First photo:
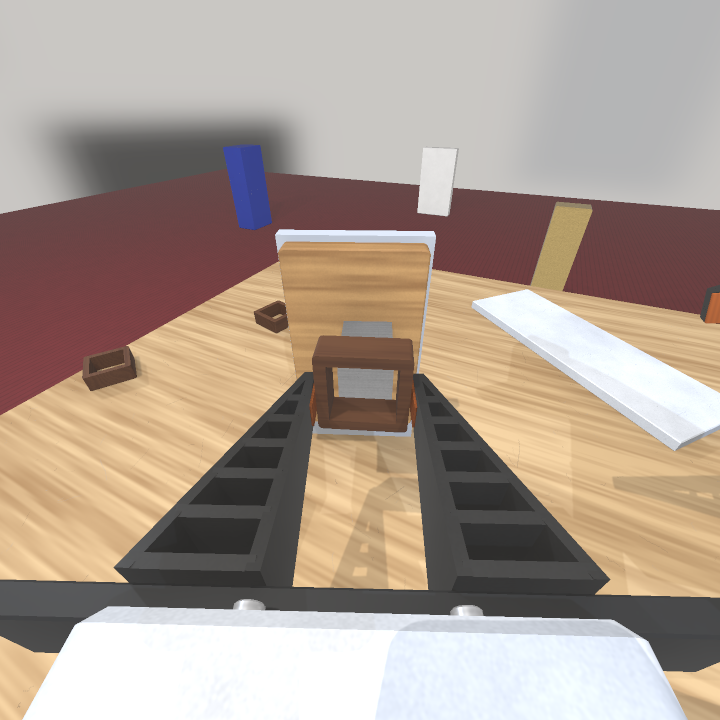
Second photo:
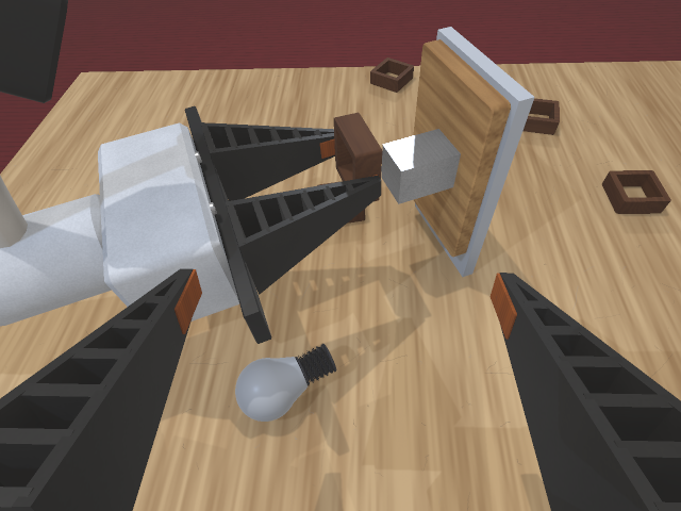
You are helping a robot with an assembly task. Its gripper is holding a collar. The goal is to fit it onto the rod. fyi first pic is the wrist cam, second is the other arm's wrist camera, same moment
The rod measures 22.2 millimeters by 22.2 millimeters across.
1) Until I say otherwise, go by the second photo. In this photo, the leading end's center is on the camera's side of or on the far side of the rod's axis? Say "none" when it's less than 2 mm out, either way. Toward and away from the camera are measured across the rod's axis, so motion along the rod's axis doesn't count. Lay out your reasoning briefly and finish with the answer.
The second photo: leading end at [369, 157], rod at [390, 174]
The first photo: leading end at [365, 373], rod at [365, 384]
Let g be the gap along the axis, d the offset away from the second photo's camera, and s the offset downward in the second photo
s ≈ -11.1 mm
In the second photo it looks 7.6 mm out along the axis: 0.94 g + 0.33 d + 0.01 s = 7.6
In the first photo it looks -0.3 mm across the axis (right is positive): -0.7 d + 0.71 s = -0.3
Solving: g = 12.0 mm, d = -10.8 mm
=> Camera's side
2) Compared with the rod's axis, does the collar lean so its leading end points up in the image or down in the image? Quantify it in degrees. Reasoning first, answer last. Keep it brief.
Leading end at [369, 157]
10 mm back along its center line: [349, 161]
If it were straight, that would be at [349, 162]
The difference has a component of 0.8 px up in the image
At about 2.16 px/mm, that's 0.8 / 2.16 = 0.4 mm
Its tail end leans asin(0.4 / 10) = 2° that way, so its leading end points down in the image
=> 2 degrees down
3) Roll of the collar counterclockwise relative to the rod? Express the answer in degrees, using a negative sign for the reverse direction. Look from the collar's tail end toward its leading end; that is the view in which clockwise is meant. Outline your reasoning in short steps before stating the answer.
Across its leading end, its midline runs from [368, 181] to [370, 129]
Matched to the rod, that would run from [368, 181] to [370, 129]
So it's rolled about 0°
=> 0
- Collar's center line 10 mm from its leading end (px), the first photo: [363, 392]
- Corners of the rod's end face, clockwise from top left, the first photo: [336, 362], [394, 363], [391, 405], [339, 403]
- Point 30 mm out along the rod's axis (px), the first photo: [362, 443]
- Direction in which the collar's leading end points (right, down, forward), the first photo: [0.08, -0.58, 0.81]
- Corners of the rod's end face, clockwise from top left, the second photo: [382, 144], [401, 171], [398, 204], [381, 177]
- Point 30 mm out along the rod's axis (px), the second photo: [335, 190]
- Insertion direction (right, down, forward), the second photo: [0.94, -0.30, 0.17]
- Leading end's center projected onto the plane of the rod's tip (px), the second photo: [392, 150]
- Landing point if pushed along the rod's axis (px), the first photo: [366, 353]
